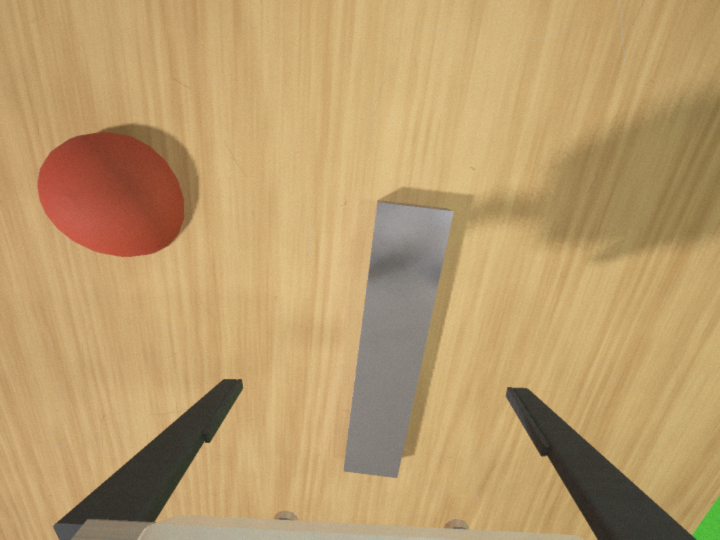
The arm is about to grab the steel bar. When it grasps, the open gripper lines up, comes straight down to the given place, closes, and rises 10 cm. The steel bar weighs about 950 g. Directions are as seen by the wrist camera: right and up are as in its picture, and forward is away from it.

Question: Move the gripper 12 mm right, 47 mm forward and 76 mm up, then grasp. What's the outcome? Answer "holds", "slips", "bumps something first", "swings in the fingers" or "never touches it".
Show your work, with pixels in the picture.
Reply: Open fingertips: (295, 221) and (485, 222)
Their height above the table: 6 mm
Way in: clear.
The fingers overlap it by 10 mm from their tips.
Width at the pads: 40 mm
Once gripped, the pads press on it head-on.
Weight: about 950 g
Center of mass: (388, 356), 90 mm horizontally from the middle of where it's gripped
That's more twist than the pads can resist.
Answer: swings in the fingers
